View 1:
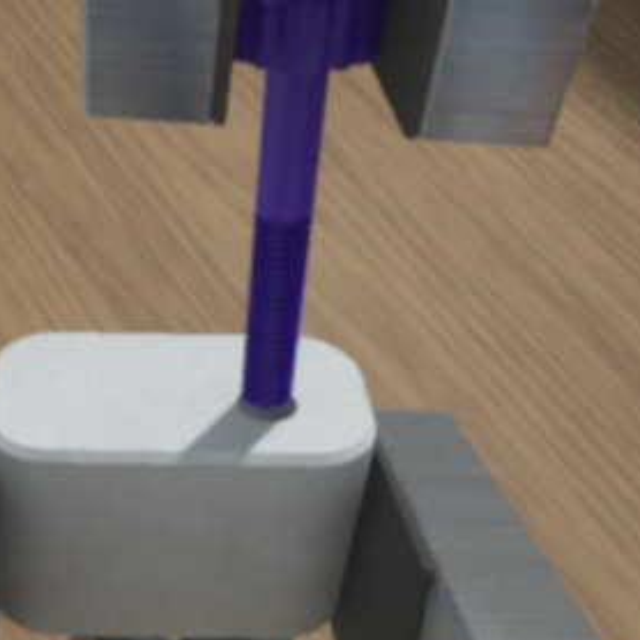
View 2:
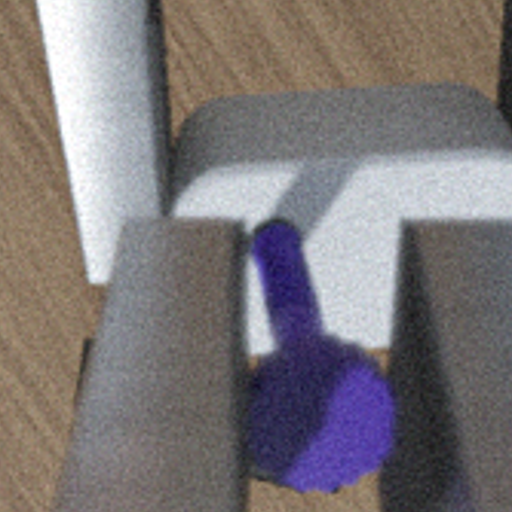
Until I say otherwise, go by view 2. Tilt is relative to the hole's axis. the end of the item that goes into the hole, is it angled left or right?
left
